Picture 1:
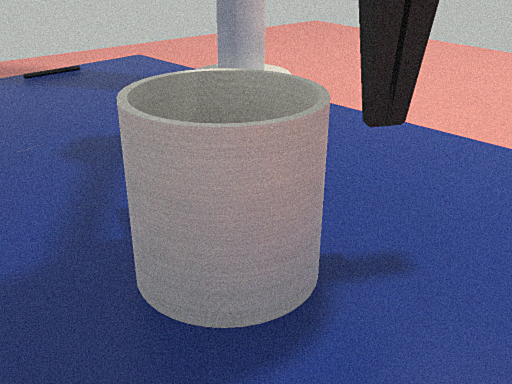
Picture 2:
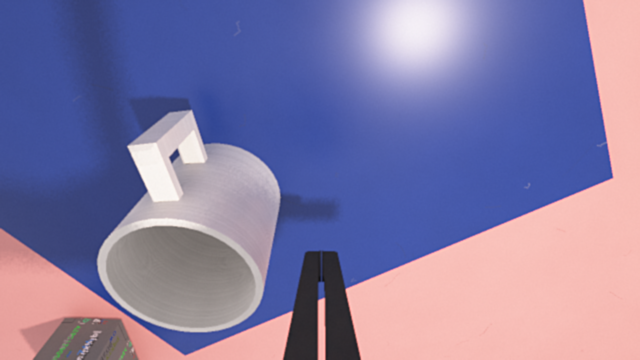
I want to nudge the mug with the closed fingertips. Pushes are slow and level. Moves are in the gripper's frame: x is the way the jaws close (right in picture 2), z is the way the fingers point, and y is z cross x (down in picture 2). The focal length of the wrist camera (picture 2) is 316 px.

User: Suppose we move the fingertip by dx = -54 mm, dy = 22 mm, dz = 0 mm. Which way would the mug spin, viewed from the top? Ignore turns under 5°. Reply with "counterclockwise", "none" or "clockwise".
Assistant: clockwise
